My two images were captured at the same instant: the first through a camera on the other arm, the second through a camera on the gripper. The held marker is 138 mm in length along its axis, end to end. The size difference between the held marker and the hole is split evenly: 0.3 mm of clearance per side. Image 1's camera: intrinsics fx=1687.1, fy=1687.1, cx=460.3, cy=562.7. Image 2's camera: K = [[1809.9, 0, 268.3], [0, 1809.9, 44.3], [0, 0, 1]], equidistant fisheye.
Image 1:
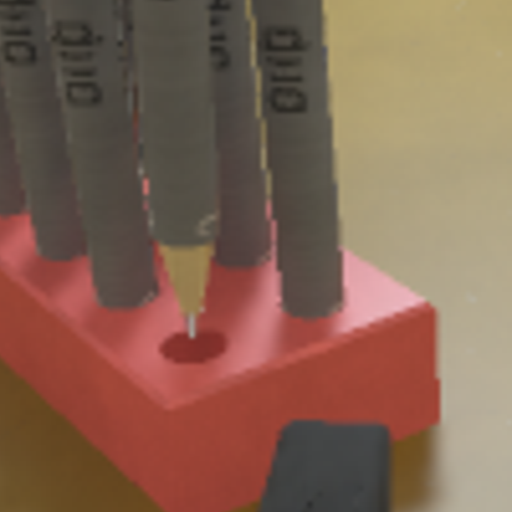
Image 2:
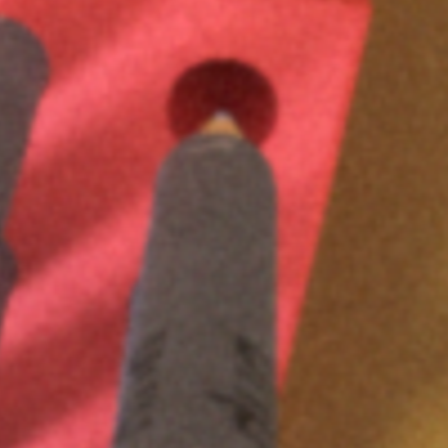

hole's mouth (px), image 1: (194, 346)
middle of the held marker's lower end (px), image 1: (192, 335)
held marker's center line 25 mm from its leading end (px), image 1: (183, 205)
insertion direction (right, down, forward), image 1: [0.02, 0.79, 0.61]
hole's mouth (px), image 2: (222, 110)
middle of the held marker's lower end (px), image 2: (221, 118)
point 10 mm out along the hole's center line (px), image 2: (220, 150)
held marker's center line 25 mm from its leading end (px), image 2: (214, 207)
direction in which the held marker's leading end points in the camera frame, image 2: [0.00, -0.29, 0.96]
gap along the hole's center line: 2.1 mm
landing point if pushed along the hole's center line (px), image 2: (222, 110)
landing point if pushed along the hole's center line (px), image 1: (194, 346)
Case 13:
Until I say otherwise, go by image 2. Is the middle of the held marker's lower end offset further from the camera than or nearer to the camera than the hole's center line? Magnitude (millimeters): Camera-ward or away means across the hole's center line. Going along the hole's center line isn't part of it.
0.0 mm
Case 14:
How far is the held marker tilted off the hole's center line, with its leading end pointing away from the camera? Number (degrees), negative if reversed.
5
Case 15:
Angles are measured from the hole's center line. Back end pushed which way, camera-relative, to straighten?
Away from the camera.
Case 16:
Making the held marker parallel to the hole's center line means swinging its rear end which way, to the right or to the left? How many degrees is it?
1° right
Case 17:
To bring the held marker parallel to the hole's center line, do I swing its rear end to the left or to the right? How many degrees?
1° right
